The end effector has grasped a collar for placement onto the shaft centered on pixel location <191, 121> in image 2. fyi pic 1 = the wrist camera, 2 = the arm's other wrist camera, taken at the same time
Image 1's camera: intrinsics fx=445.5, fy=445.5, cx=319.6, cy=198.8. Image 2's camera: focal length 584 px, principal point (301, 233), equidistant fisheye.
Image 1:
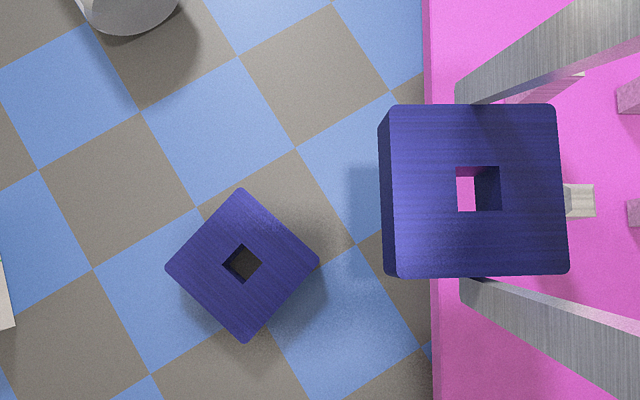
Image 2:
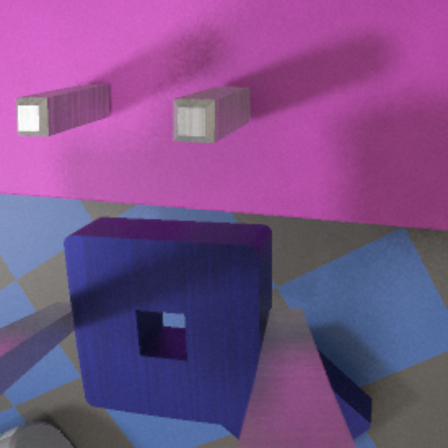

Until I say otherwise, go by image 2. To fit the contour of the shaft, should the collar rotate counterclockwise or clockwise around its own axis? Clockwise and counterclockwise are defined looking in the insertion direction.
clockwise

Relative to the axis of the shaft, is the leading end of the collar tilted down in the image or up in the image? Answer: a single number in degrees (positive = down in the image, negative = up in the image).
3

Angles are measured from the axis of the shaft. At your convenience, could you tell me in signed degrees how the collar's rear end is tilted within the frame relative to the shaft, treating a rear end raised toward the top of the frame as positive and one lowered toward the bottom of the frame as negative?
+3°

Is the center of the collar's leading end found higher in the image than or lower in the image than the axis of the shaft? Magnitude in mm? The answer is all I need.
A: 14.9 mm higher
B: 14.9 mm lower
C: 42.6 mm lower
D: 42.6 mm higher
C

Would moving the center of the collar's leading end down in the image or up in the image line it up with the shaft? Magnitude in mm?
42.6 mm up
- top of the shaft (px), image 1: (582, 199)
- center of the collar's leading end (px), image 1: (455, 196)
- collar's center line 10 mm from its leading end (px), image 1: (469, 191)
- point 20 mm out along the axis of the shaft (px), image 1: (627, 188)
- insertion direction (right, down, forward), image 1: [-0.02, 0.14, 0.99]
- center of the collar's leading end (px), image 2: (183, 307)
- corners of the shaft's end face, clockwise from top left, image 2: (177, 107), (205, 108), (205, 136), (178, 135)
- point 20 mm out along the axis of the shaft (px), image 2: (159, 135)
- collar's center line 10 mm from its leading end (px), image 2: (170, 324)
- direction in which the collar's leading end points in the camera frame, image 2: [0.12, -0.28, 0.95]
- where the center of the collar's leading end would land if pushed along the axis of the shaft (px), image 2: (197, 289)
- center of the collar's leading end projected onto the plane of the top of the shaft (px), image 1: (444, 201)

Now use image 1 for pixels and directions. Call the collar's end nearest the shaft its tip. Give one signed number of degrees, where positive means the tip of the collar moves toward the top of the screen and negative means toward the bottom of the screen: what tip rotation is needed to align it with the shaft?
-2

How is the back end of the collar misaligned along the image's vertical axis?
Tilted down
